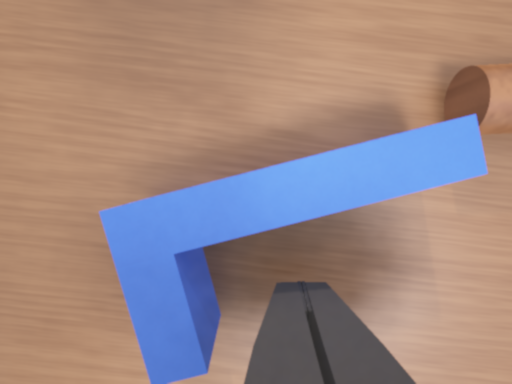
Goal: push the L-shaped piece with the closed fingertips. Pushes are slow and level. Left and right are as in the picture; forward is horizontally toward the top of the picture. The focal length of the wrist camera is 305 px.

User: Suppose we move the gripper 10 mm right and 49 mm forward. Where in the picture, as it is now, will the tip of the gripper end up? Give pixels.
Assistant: (330, 151)

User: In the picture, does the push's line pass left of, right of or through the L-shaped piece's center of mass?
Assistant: Right of it

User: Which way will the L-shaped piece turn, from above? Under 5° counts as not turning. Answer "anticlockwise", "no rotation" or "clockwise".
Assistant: anticlockwise

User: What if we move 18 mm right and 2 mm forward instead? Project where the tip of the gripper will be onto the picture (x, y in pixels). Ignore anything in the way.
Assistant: (352, 288)

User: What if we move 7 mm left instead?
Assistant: (280, 293)
